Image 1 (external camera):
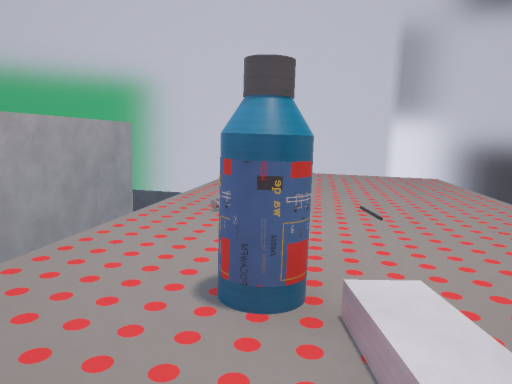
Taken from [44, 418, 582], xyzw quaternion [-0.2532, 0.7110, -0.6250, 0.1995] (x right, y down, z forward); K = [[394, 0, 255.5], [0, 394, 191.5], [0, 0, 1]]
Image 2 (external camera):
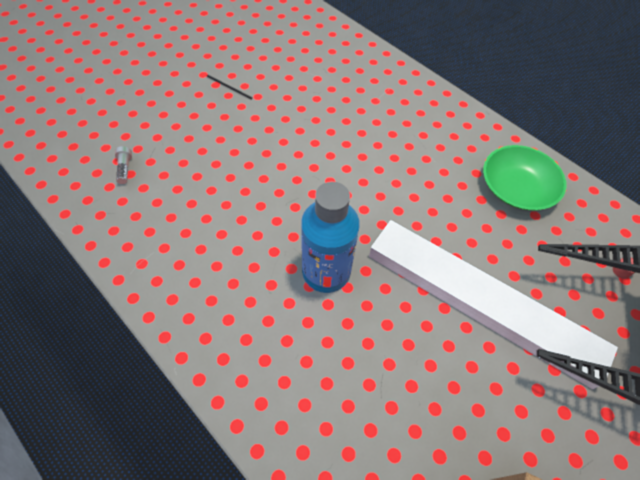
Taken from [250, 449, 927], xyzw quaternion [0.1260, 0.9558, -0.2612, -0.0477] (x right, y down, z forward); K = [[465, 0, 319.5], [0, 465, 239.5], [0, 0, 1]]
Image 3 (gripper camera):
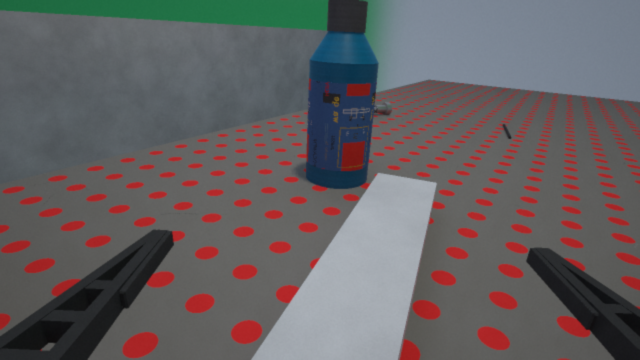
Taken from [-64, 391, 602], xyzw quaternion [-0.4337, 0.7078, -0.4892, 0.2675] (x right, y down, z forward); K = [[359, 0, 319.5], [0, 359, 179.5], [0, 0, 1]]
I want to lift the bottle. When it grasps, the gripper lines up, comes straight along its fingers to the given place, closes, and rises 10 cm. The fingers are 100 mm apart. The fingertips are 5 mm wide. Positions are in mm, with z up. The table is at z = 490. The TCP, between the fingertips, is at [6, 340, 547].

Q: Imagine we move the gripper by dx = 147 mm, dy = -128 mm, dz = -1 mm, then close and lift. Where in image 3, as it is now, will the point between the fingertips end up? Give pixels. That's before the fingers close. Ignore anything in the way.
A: [384, 115]

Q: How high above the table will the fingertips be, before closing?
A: 55 mm

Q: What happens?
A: A finger hits the bottle on the way in.
